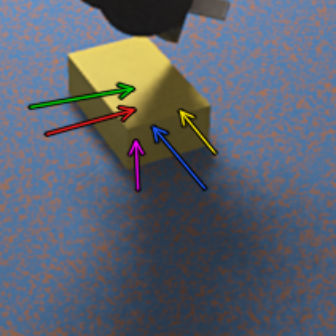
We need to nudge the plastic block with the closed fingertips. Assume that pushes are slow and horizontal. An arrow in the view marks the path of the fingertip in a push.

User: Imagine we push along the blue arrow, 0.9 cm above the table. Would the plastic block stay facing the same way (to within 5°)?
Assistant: Yes.
